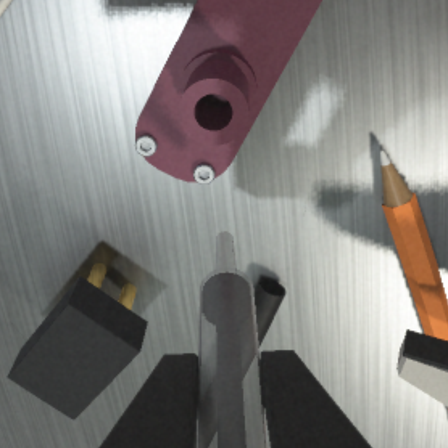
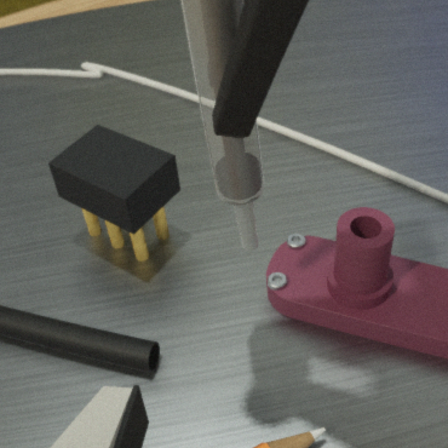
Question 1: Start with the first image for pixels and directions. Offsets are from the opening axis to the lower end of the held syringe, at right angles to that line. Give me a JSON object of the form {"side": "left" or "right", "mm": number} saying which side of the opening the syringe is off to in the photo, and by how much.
{"side": "right", "mm": 6.9}
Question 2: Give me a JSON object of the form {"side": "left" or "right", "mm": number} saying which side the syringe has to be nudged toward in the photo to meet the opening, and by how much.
{"side": "left", "mm": 6.9}
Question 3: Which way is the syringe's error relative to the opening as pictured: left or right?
Right
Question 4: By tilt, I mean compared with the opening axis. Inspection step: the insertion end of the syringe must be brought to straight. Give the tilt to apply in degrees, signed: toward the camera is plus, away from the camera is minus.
-3°
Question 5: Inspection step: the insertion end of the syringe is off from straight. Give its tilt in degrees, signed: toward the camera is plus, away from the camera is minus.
3°
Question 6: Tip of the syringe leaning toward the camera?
Yes
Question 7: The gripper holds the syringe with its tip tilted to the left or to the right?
The tip is tilted to the left.
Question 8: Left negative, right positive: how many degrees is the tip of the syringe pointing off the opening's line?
-4°
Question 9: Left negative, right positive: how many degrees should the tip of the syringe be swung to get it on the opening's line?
4°
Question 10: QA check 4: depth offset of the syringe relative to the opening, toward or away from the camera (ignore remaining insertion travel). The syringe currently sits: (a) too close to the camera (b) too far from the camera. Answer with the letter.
b
